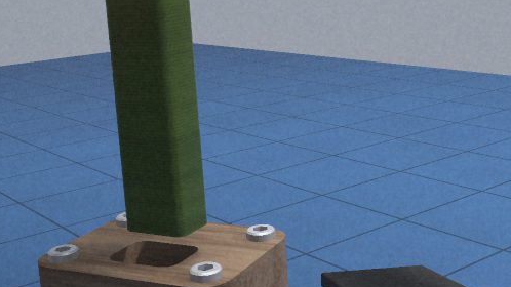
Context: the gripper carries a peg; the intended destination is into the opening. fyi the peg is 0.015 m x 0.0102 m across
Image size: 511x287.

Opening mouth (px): x=154, y=253
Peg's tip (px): x=167, y=226
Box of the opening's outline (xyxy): [103, 239, 203, 268]
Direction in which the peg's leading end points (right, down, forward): [0.05, 0.98, 0.17]
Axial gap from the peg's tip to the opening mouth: 0.0064 m
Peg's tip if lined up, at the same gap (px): x=151, y=224
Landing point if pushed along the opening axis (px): x=170, y=255
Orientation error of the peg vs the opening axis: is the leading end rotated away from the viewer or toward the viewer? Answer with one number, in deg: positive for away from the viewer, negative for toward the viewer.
0
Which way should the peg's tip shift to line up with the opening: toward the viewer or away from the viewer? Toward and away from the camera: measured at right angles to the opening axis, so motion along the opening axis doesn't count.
Away
